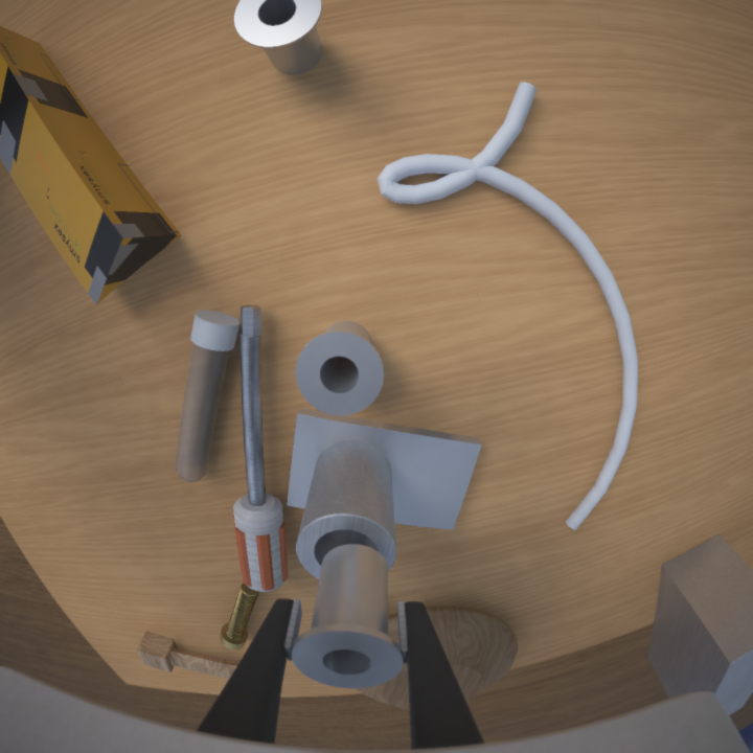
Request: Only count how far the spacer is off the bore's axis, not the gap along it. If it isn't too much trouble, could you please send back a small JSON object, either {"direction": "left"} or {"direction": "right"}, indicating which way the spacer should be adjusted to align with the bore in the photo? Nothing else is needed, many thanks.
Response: {"direction": "left"}

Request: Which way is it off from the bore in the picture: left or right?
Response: Right
